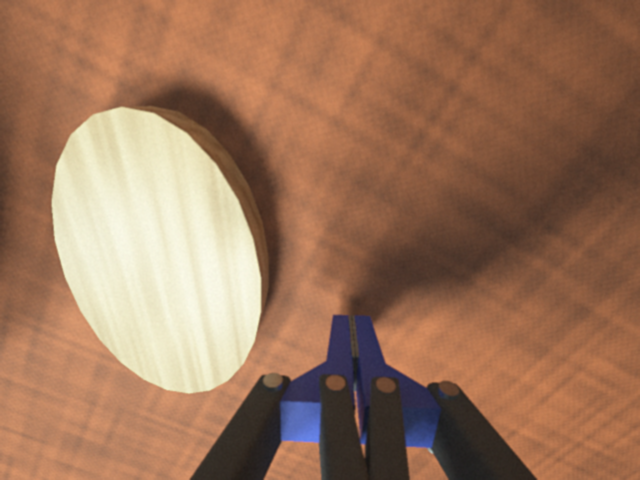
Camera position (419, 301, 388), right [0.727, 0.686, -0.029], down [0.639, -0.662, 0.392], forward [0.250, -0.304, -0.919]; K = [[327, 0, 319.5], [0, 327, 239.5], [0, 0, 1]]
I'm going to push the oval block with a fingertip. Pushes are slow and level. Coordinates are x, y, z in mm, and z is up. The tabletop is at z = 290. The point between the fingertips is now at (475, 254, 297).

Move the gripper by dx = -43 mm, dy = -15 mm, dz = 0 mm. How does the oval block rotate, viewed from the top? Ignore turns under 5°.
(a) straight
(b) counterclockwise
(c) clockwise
a

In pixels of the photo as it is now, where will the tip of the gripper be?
(223, 281)

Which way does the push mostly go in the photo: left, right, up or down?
left

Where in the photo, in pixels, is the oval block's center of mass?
(172, 266)

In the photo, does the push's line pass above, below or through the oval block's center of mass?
Through it
